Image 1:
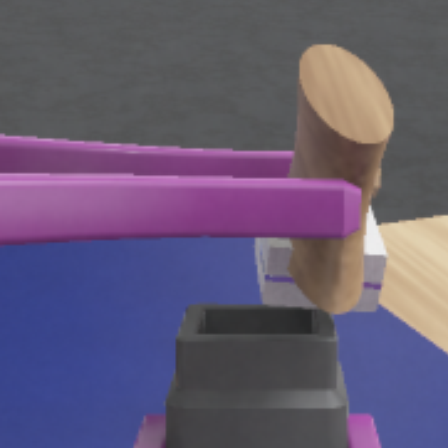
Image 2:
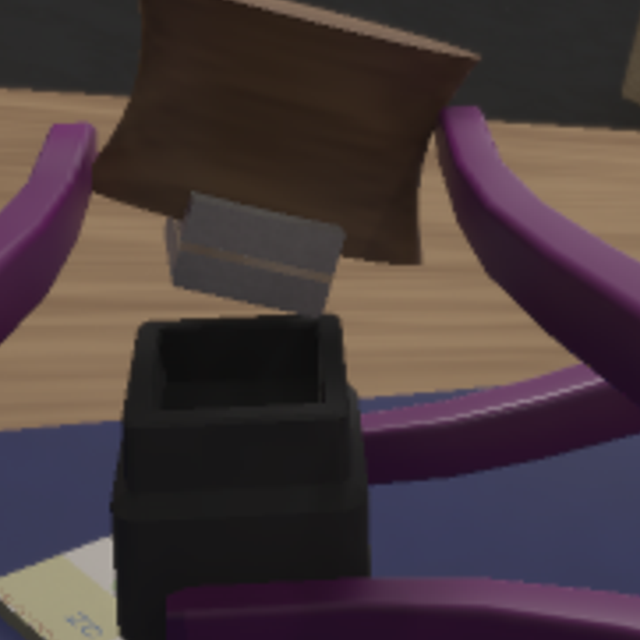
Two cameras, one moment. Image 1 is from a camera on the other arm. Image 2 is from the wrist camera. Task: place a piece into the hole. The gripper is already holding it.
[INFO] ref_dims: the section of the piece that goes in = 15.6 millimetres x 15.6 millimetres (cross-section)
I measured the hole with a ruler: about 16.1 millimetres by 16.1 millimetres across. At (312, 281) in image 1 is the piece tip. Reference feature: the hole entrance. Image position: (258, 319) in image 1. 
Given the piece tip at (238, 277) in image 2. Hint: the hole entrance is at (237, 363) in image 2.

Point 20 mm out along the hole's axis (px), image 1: (258, 177)
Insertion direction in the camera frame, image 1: [0.00, 0.99, 0.15]
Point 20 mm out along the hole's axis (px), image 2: (228, 172)
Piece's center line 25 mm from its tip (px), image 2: (303, 45)
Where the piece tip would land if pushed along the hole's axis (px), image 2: (240, 328)
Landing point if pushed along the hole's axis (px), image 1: (312, 320)
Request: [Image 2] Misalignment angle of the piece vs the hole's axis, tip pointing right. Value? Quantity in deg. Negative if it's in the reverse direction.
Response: -17.9
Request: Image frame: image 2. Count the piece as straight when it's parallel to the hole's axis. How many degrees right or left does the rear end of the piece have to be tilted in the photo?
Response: 17.9° left.
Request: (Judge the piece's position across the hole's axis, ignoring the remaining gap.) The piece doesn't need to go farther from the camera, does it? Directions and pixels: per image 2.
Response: No, it doesn't.
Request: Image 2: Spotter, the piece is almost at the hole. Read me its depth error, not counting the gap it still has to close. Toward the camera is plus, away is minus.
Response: -7.6 mm
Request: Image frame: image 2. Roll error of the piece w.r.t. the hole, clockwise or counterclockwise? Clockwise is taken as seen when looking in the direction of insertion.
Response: Counterclockwise
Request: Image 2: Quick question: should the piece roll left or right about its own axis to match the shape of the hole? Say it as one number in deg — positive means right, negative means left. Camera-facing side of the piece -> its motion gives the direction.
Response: -5.8
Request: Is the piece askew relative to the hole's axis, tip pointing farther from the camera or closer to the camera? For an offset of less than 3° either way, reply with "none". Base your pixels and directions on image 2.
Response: Closer
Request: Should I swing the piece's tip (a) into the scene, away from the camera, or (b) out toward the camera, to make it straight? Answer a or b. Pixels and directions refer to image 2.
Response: a
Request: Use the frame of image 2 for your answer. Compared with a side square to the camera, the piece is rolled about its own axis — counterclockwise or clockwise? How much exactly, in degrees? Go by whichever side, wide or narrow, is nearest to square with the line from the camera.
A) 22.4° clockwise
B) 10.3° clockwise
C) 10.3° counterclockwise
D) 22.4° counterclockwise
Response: C
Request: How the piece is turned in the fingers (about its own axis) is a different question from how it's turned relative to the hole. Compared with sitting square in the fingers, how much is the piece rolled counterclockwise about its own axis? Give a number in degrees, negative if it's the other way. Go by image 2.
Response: 7.0
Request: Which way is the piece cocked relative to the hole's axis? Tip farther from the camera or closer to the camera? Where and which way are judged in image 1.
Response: Farther
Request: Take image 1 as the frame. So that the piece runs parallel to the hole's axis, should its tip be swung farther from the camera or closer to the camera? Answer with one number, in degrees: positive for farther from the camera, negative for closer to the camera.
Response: -17.7
